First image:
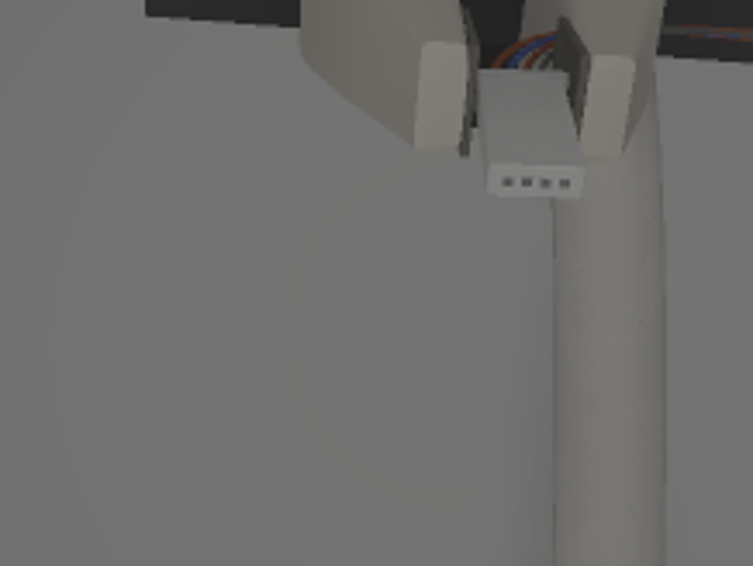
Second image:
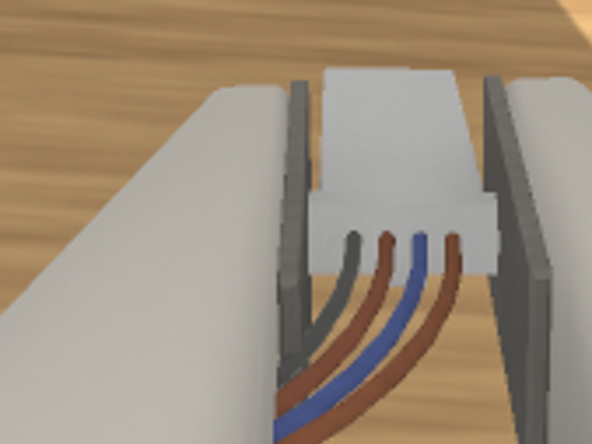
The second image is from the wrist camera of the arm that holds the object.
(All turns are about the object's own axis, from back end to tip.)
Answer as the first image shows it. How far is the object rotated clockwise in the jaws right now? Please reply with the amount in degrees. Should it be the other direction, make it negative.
-2

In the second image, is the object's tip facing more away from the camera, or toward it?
away

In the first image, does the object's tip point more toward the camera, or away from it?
toward

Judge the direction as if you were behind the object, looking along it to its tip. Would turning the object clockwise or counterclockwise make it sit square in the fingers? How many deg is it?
counterclockwise, 2°
